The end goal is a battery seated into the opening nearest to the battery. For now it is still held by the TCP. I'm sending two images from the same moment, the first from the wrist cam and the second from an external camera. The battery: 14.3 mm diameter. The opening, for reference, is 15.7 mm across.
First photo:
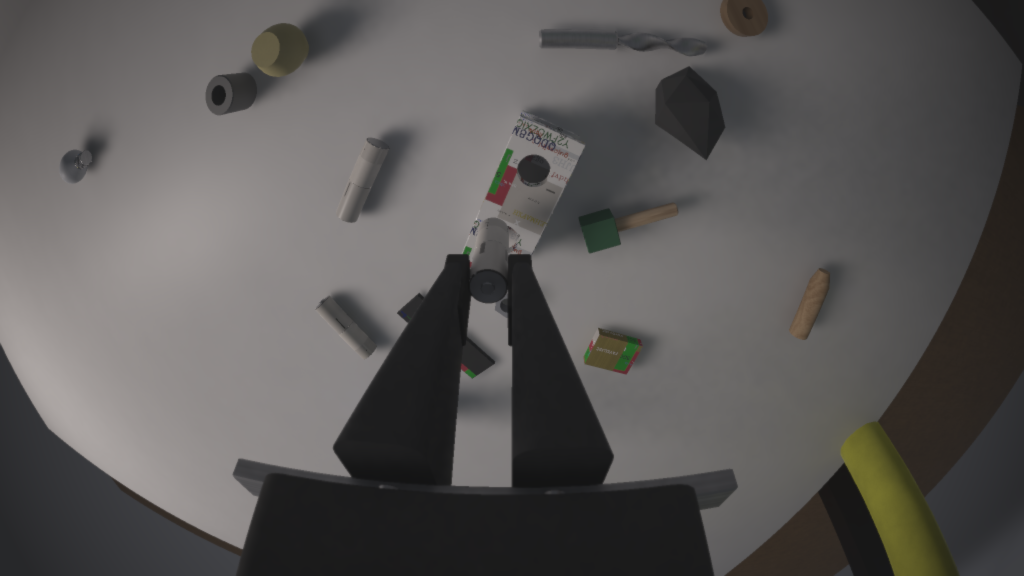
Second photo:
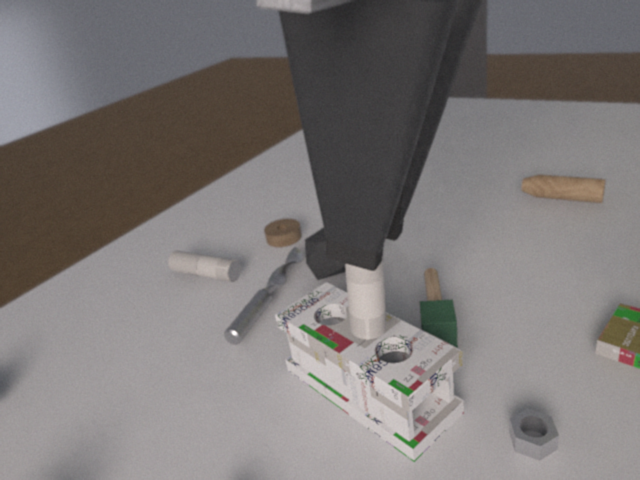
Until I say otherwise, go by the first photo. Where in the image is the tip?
[493, 231]
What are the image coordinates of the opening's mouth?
[502, 239]
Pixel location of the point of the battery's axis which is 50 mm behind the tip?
[487, 287]
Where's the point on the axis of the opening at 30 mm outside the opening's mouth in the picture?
[497, 266]
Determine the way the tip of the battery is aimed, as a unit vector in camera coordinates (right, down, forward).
[0.00, -0.51, 0.86]
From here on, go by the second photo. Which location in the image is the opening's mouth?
[393, 349]
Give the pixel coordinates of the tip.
[368, 328]
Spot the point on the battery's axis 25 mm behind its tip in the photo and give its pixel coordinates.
[365, 275]
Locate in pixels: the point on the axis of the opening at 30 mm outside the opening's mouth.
[387, 289]
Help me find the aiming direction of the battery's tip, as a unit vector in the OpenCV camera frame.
[0.09, 0.88, 0.46]
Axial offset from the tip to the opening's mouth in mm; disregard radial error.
11.6 mm
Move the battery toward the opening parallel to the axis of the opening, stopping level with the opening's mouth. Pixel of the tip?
[371, 350]
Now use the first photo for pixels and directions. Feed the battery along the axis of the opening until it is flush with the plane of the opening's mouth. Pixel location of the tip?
[495, 223]
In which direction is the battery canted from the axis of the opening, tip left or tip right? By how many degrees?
Left, 4 degrees
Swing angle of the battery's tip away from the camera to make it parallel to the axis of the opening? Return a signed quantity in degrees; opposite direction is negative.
+1
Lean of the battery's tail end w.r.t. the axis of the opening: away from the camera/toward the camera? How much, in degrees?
Away, 1 degree
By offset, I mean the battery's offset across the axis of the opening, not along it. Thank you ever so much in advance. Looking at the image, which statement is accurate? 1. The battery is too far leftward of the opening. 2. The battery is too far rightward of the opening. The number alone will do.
1
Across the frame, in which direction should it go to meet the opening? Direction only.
right
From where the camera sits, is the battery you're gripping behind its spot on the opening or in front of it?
In front
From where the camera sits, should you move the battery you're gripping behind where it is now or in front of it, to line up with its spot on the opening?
Behind
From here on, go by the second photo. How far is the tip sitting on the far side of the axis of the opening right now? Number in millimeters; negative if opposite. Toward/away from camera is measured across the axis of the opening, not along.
+0.7
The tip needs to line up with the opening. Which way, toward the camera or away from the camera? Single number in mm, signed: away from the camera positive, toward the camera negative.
-0.7
